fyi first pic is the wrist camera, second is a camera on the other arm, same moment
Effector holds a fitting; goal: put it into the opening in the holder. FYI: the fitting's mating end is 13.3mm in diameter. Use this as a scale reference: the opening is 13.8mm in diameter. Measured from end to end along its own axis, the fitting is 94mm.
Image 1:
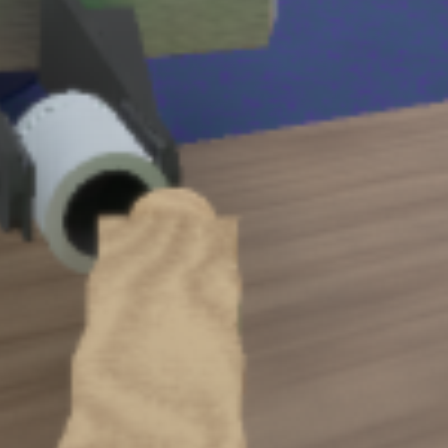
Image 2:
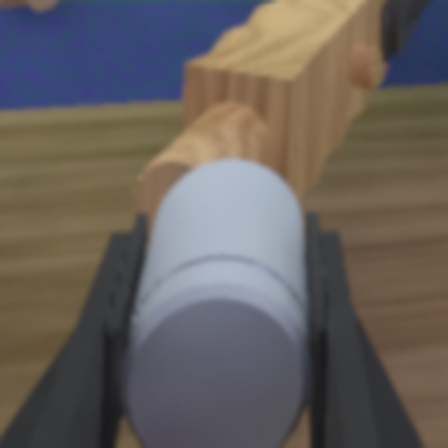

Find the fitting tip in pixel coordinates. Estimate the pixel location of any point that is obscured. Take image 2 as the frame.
[175, 209]

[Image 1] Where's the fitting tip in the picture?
[172, 228]

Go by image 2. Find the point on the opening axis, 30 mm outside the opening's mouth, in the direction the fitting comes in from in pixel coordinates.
[237, 131]

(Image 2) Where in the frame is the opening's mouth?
[228, 235]

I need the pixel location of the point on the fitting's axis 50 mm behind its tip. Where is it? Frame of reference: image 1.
[157, 439]

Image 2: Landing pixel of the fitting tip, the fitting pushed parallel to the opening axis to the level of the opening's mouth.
[170, 238]

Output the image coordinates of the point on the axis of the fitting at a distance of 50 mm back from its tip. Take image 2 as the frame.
[294, 79]

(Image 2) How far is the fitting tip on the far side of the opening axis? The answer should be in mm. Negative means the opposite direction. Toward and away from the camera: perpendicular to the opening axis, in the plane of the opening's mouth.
1.1

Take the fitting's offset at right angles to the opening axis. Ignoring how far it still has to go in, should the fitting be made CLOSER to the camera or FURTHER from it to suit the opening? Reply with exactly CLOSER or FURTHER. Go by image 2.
CLOSER

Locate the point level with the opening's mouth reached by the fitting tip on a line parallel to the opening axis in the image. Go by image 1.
[157, 208]

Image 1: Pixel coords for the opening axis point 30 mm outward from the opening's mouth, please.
[173, 311]

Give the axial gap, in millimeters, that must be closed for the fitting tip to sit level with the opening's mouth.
6.9 mm

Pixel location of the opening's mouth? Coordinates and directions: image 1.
[109, 213]
